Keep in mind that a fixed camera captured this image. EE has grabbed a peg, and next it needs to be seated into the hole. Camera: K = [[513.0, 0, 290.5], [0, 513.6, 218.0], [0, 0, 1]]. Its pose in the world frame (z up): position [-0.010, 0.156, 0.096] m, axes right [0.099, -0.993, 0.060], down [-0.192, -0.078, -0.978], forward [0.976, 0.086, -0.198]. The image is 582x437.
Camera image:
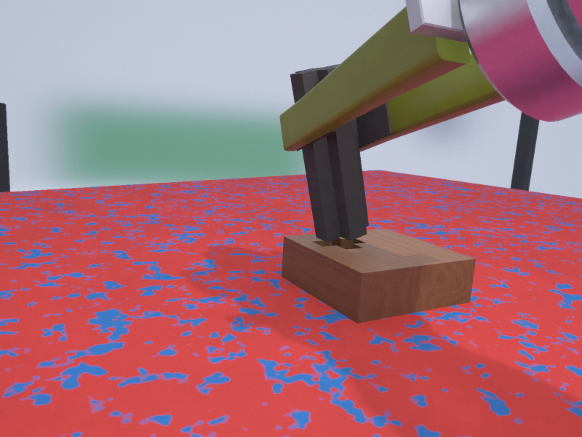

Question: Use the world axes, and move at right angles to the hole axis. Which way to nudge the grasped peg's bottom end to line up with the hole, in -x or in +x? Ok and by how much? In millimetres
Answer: Hard to tell from this view: probably between 7 mm -x and 4 mm +x. I'd look again from closer, or from another side.
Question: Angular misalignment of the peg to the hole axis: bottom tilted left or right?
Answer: Right
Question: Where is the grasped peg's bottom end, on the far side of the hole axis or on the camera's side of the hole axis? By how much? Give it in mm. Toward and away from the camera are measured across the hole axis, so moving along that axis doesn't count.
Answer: Can't tell exactly from this view: somewhere between 3 mm to the camera's side and 8 mm to the far side. A closer look or another angle would help.
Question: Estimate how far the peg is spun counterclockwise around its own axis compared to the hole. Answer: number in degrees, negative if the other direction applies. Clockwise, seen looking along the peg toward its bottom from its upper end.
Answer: 1
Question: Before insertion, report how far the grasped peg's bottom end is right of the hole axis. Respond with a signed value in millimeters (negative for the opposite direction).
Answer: 2
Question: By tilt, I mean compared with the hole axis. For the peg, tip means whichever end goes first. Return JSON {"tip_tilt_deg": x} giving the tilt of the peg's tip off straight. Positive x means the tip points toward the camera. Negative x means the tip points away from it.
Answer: {"tip_tilt_deg": -9}
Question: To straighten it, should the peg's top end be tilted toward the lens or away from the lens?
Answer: Away from the lens, 9 degrees.
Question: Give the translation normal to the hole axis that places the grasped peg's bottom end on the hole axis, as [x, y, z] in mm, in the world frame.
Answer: [-0.2, 1.6, 0.0]
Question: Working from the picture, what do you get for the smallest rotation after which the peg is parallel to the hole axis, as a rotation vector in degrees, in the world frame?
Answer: [12, 9, 0]
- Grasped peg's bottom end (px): [342, 231]
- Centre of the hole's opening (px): [339, 242]
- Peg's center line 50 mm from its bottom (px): [330, 146]
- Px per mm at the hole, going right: 1.7
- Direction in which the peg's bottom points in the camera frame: [0.16, 0.93, 0.33]
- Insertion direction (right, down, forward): [-0.06, 0.98, 0.20]
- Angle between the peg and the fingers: 70°
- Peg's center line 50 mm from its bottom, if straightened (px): [349, 143]
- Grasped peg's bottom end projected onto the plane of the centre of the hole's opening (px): [341, 242]
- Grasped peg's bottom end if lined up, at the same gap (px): [340, 231]
